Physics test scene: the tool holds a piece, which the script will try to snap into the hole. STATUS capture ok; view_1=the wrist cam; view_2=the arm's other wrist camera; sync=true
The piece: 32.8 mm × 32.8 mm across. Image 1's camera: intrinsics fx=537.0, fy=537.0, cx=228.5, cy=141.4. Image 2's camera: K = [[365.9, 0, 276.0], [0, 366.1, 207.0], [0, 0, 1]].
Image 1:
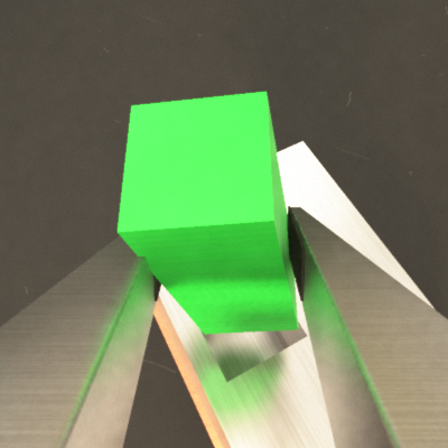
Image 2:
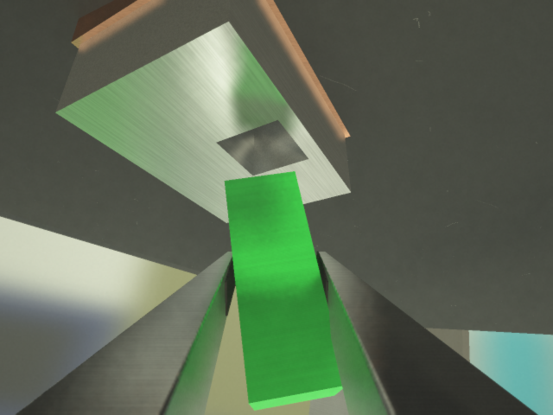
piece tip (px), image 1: [249, 285]
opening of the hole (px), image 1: [245, 317]
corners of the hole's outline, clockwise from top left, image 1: [185, 300], [261, 261], [307, 336], [227, 382]
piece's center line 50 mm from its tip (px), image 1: [226, 230]
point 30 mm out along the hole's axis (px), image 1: [247, 287]
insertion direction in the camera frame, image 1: [0.00, 0.61, 0.79]
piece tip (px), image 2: [261, 196]
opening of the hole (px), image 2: [264, 150]
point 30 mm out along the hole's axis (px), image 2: [263, 201]
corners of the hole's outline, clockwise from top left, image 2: [215, 142], [278, 119], [308, 158], [252, 175]
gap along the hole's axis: 25.3 mm
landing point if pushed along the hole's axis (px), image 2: [262, 154]
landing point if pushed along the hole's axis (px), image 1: [247, 310]
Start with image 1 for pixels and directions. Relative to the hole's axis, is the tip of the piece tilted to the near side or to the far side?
far side
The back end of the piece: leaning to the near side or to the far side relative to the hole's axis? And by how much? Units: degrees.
near side, 5.8°
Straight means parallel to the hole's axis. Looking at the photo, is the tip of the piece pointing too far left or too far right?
It's pointing too far right.
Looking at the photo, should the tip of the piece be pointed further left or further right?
It should be pointed further left.
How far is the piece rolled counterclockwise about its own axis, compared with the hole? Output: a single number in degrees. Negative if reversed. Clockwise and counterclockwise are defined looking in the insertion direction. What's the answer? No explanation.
-28.3
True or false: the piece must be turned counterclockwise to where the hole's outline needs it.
True
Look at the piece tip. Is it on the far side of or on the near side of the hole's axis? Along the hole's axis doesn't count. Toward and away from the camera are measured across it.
far side
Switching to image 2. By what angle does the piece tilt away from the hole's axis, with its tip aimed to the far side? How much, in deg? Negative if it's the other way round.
+5.4
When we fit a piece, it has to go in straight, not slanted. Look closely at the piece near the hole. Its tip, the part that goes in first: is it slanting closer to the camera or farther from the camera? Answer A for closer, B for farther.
B
